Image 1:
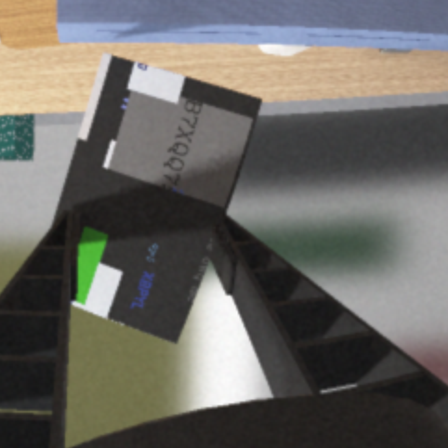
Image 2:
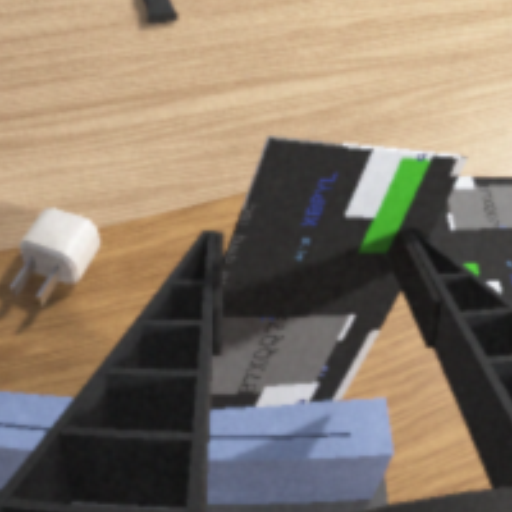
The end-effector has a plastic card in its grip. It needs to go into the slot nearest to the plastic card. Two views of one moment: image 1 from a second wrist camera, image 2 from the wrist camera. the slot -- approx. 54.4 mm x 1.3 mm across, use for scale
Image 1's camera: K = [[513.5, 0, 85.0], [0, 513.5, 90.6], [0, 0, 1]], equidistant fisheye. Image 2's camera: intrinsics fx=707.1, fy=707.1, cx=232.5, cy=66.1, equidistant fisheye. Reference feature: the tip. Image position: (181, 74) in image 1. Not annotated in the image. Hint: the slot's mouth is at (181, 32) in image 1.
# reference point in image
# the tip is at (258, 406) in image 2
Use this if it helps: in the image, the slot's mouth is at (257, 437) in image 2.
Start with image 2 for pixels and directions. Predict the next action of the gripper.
Tilt the plastic card's rear end 15 degrees to the left and 15 degrees nearer to the camera, pivoting on its tip. Turn it 16 degrees clockwise, as seen from its rear end. Shift the plastic card 3.9 mm nearer to the camera. Then slide it straight in.
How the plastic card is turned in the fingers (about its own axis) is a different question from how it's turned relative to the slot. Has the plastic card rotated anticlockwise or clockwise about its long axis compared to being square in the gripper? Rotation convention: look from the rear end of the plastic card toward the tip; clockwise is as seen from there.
Anticlockwise
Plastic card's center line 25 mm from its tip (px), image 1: (158, 149)
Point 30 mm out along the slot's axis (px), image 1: (185, 125)
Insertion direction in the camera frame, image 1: [0.00, -0.98, 0.21]
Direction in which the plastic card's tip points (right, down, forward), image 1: [0.29, -0.96, -0.03]
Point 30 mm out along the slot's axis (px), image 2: (261, 389)
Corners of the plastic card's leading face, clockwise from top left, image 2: (171, 409), (335, 398), (336, 400), (172, 411)
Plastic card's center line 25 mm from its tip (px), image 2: (288, 345)
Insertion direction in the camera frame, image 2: [0.00, 0.82, 0.58]
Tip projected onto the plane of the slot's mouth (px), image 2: (257, 425)
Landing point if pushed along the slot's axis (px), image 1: (179, 35)
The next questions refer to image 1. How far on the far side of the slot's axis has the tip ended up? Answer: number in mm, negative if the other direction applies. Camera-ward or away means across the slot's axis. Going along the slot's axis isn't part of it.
+3.9
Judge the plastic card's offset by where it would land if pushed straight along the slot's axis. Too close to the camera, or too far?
Too far.
